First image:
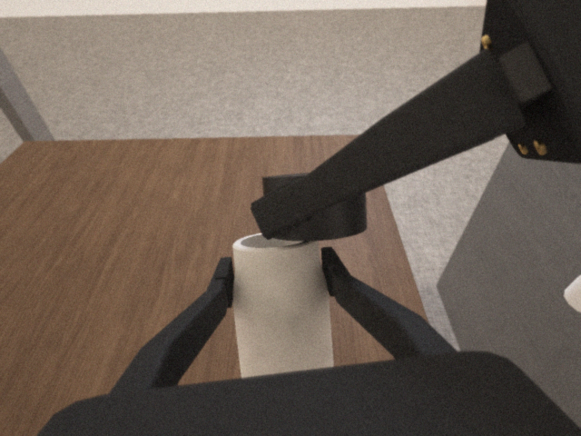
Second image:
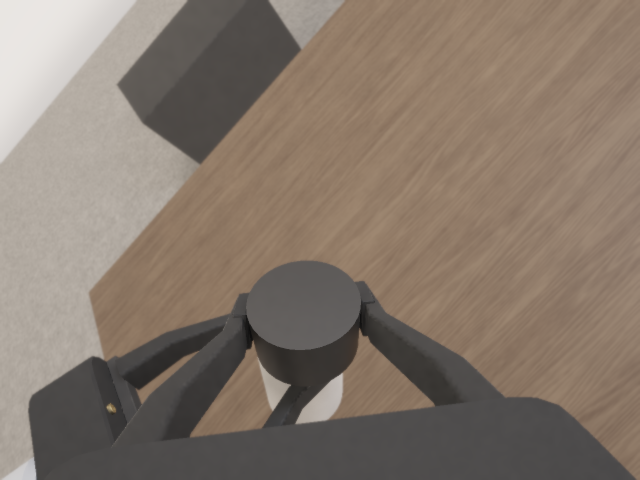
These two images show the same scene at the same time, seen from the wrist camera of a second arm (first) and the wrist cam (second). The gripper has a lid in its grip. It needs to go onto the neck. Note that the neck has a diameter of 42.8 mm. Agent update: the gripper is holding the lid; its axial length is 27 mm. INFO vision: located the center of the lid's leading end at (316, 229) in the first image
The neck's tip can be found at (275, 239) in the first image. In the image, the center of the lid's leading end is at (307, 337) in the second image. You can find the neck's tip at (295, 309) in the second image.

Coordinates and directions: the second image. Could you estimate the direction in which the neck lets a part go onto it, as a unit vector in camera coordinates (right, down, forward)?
[0.03, 0.78, 0.62]

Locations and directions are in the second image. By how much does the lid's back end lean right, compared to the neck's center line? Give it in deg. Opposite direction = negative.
0

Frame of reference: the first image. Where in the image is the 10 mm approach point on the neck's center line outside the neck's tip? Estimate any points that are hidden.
(273, 219)

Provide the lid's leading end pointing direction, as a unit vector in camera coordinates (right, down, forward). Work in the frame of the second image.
[0.03, 0.77, 0.63]

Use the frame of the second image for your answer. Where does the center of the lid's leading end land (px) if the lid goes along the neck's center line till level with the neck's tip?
(307, 342)

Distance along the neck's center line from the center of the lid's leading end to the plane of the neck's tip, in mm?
4 mm

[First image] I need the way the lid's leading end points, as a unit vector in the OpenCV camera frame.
[0.07, 0.99, 0.14]

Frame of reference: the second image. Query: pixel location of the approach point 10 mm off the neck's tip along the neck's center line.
(294, 296)

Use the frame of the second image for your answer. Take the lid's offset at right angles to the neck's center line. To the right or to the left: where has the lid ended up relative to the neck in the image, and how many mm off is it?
To the right, 4 mm

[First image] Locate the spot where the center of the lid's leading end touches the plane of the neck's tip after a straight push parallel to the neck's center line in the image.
(317, 237)

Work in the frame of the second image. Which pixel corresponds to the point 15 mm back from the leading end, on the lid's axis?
(305, 317)

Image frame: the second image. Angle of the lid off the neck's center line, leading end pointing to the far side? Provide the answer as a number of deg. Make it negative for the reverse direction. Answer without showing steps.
1

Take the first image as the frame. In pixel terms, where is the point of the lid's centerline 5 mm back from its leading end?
(315, 219)

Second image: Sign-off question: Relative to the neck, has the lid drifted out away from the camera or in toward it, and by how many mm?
In toward the camera, 21 mm

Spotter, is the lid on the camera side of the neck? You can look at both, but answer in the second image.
Yes

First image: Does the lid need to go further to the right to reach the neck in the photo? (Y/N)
N
